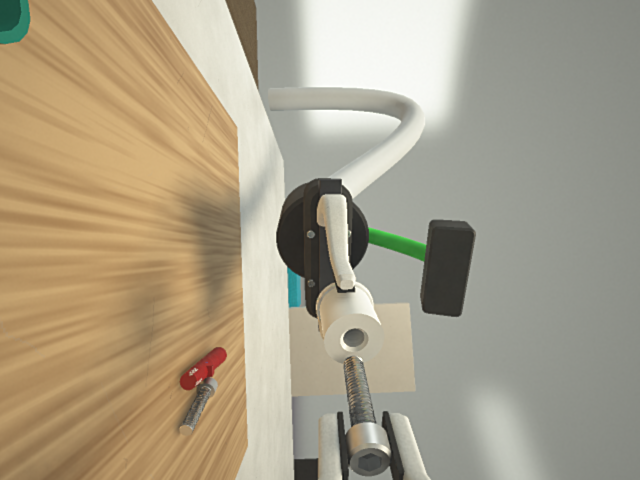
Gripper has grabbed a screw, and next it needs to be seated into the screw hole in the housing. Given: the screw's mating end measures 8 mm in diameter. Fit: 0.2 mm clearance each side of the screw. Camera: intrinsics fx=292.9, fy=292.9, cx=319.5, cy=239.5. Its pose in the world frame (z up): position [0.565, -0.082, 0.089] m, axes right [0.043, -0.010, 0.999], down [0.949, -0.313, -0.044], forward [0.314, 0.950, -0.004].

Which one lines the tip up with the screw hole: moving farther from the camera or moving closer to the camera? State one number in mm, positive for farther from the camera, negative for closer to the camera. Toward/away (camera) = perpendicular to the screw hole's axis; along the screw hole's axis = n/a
-10
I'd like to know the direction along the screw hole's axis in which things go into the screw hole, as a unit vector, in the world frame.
[0.00, 1.00, -0.07]
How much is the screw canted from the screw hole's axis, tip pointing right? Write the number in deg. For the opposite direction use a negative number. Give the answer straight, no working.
+3.5
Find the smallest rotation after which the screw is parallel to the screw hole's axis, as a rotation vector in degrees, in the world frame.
[-4, 0, 0]
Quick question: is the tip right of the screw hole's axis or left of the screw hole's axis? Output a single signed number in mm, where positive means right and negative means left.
-3
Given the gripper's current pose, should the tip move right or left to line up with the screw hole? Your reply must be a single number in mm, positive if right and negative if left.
+3
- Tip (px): (353, 363)
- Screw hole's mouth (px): (354, 340)
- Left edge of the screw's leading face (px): (343, 365)
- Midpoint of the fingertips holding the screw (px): (362, 419)
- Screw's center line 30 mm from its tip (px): (365, 436)
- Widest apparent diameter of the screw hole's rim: 22 px
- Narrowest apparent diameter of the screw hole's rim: 18 px
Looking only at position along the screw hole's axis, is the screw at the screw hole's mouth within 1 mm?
Yes
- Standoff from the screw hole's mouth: 0 mm
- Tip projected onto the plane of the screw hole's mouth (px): (352, 362)
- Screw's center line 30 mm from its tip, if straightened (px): (371, 436)
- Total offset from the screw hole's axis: 10 mm
